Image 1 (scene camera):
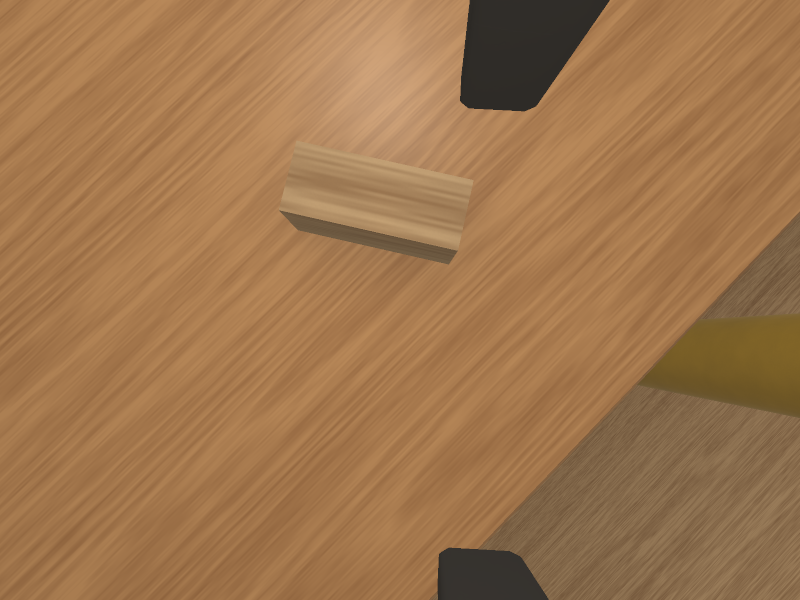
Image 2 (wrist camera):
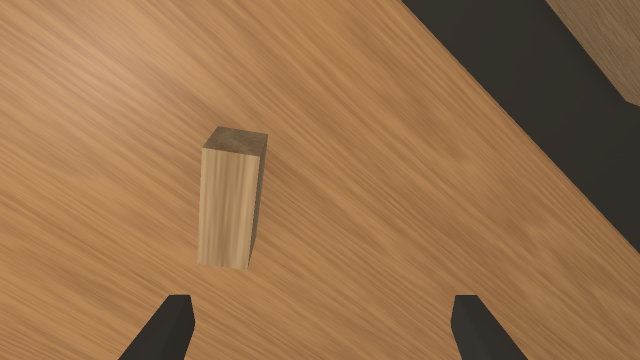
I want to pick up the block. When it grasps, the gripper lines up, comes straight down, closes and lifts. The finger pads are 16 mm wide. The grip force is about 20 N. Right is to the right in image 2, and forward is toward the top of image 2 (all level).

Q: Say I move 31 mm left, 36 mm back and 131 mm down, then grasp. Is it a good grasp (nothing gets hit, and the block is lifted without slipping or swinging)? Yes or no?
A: No

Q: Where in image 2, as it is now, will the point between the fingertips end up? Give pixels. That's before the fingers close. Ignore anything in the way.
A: [276, 208]

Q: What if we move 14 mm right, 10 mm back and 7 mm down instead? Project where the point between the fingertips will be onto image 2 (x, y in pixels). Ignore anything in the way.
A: [361, 315]

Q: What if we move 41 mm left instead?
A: [202, 308]

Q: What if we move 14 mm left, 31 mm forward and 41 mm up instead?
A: [257, 337]

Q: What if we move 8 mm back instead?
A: [322, 327]
